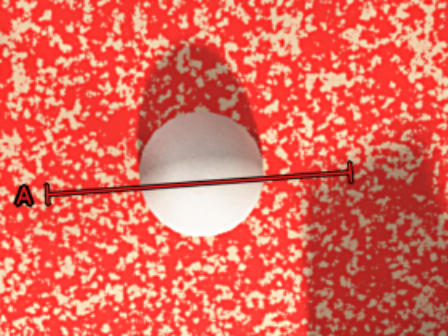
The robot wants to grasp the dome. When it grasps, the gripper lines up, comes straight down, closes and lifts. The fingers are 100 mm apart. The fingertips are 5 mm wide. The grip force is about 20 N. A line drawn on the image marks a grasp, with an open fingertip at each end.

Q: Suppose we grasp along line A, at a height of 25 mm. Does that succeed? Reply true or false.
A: false
